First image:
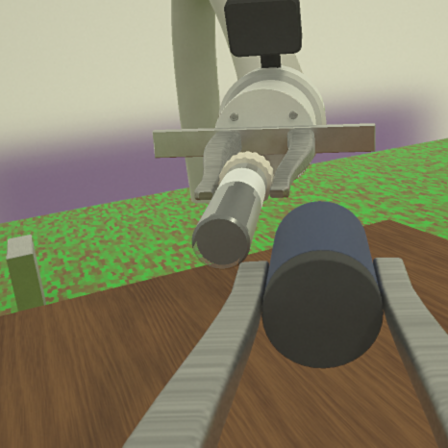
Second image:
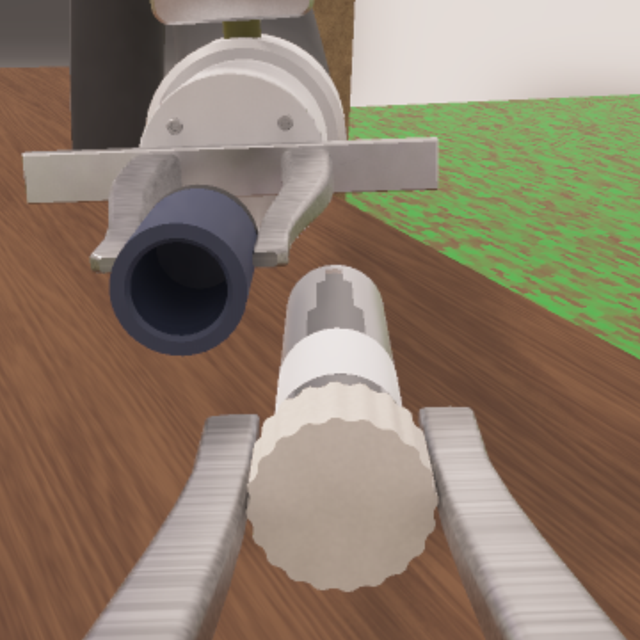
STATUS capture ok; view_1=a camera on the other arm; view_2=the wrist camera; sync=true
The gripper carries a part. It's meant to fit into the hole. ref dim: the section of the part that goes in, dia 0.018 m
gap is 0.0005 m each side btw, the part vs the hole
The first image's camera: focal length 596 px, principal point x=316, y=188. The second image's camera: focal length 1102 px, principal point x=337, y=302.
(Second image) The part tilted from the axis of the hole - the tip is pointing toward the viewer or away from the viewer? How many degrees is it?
0 degrees
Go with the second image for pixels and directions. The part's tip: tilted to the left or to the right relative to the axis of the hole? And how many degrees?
0 degrees
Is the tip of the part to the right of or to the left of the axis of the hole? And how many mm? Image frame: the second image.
29.9 mm right
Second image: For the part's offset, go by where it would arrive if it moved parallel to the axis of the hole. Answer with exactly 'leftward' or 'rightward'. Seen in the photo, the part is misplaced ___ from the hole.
rightward
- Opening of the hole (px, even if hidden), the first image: x=320, y=245
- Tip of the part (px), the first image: x=220, y=244
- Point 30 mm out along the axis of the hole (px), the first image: x=319, y=212
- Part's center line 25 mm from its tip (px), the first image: x=231, y=217
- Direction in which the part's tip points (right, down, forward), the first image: [0.00, 0.27, -0.96]
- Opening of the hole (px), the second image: x=178, y=290
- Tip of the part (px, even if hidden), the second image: x=335, y=310
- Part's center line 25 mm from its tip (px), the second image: x=336, y=353
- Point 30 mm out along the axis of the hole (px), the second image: x=155, y=338
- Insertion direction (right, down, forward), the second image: [-0.01, -0.28, 0.96]
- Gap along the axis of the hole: 9.5 mm
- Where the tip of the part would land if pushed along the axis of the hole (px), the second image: x=334, y=296
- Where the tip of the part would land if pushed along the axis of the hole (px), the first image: x=215, y=256
